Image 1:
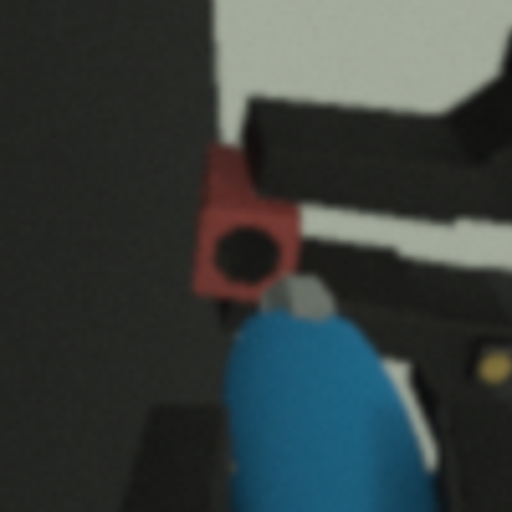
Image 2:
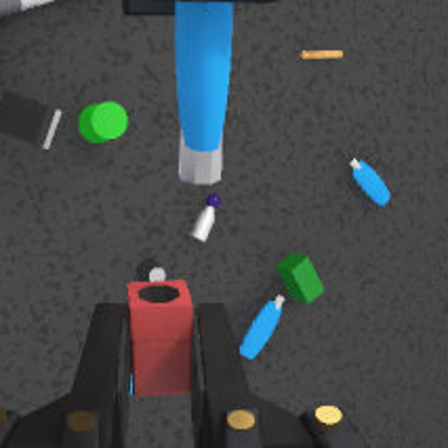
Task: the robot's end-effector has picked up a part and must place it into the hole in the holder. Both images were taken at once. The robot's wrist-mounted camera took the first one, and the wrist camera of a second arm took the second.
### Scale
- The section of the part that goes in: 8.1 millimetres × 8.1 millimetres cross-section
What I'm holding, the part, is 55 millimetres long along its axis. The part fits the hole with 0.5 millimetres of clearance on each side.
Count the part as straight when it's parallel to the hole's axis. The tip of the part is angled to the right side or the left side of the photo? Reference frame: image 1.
It is angled to the left side.
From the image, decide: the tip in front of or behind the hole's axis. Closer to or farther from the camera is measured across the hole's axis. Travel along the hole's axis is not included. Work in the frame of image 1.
In front
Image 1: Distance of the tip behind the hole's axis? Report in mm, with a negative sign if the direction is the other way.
-7.3
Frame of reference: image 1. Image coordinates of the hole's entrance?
[247, 255]
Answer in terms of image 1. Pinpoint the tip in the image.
[294, 304]
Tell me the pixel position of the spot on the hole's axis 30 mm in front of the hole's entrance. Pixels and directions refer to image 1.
[249, 372]
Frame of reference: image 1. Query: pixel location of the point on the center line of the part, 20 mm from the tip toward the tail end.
[313, 397]
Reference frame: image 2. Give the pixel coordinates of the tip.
[199, 178]
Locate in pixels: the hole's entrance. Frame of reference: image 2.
[158, 293]
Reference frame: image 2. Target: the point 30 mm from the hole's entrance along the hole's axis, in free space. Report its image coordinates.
[157, 161]
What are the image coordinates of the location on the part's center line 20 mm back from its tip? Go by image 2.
[202, 80]
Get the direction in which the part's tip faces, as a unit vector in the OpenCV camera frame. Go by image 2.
[0.00, 0.95, 0.31]
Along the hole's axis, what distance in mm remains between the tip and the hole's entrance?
27.2 mm
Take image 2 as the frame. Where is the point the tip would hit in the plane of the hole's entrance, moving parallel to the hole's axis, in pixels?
[198, 300]
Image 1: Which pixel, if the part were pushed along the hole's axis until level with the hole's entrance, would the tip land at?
[287, 205]
